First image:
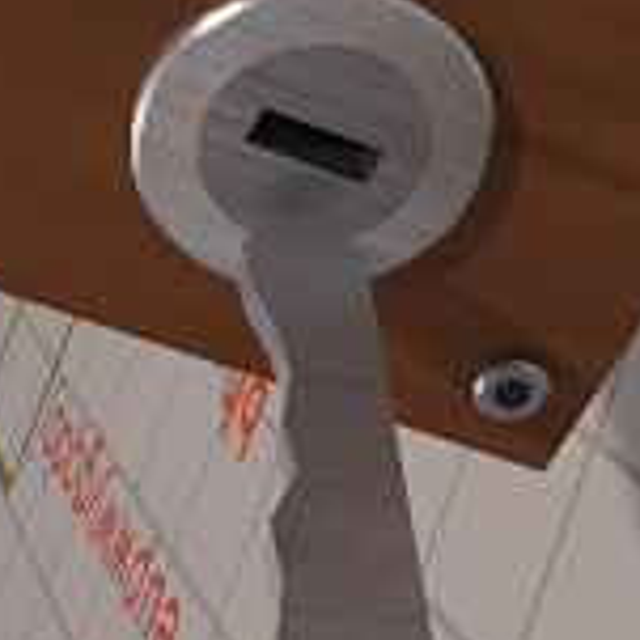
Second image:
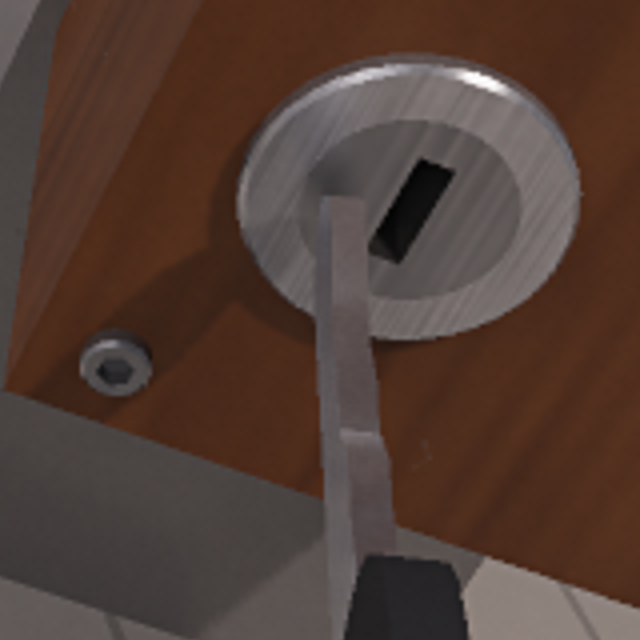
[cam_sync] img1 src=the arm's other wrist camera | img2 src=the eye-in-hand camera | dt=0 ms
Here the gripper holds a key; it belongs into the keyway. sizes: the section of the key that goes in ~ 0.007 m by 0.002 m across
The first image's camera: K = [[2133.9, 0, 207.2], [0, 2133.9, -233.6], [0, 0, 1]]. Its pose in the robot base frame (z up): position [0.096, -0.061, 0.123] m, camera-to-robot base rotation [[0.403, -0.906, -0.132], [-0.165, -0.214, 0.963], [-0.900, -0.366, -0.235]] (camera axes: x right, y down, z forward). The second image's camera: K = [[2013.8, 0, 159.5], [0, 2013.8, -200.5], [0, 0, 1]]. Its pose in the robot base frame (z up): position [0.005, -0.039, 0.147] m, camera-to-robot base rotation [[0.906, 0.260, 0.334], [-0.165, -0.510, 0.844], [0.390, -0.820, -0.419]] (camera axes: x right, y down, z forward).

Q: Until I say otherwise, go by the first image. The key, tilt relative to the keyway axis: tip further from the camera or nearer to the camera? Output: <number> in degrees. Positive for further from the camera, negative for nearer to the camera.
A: 0

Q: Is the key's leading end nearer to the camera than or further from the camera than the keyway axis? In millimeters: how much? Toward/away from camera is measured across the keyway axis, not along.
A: 4.0 mm further

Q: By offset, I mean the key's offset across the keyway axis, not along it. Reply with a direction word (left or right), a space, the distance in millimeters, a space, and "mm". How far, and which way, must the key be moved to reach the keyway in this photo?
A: right 2.0 mm

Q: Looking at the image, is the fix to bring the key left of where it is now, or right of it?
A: The fix is to bring it right.

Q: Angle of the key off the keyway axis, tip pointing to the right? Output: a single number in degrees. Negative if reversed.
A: 2

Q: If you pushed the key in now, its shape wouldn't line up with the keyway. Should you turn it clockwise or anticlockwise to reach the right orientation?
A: Turn it clockwise.
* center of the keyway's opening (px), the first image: (314,146)
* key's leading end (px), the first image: (293,231)
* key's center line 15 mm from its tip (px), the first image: (317,418)
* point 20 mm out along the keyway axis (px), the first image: (366,392)
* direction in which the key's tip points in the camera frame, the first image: [-0.04, -0.40, 0.91]
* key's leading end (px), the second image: (336,212)
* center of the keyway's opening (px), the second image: (409,211)
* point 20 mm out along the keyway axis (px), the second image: (440,463)
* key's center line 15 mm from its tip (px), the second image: (350,389)
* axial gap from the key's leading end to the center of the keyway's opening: 1.7 mm
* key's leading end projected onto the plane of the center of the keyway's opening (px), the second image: (335,194)
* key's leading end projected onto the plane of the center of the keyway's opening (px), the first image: (289,212)
